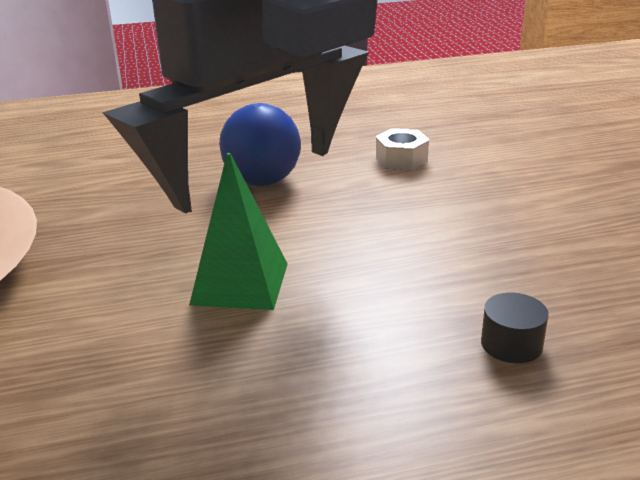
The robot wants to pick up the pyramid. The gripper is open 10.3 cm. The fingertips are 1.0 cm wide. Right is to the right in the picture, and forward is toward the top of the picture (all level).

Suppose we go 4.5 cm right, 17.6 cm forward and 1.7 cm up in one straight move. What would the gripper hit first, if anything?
Nothing
